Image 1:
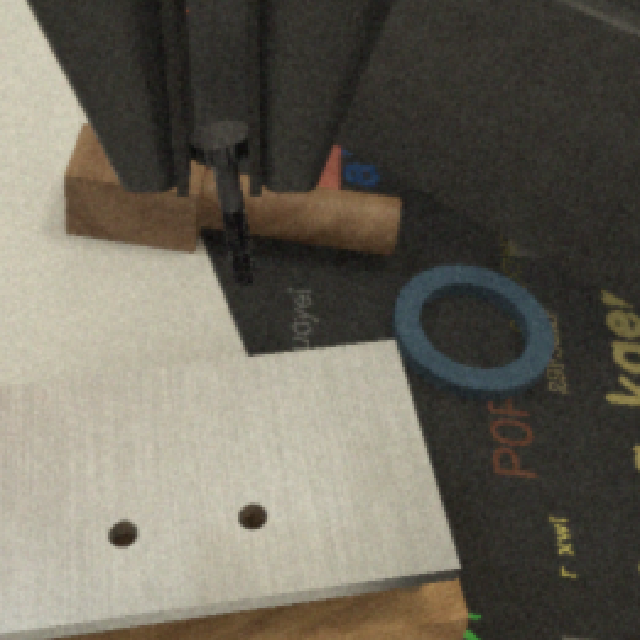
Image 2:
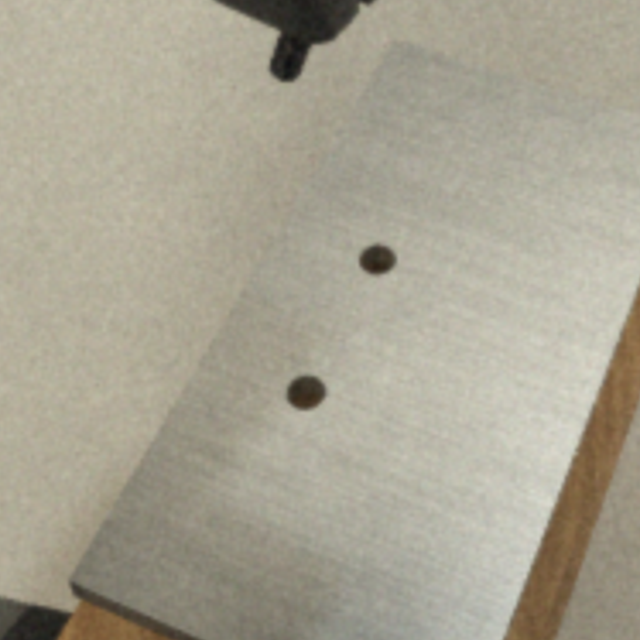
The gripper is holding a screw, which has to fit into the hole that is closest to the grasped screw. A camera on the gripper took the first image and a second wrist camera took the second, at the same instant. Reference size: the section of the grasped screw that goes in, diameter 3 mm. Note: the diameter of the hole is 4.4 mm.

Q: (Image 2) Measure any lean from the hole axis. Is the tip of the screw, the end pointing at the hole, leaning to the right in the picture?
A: No
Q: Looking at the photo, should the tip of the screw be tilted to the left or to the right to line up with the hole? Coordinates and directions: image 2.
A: To the right.
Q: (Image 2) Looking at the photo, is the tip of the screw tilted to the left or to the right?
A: To the left.
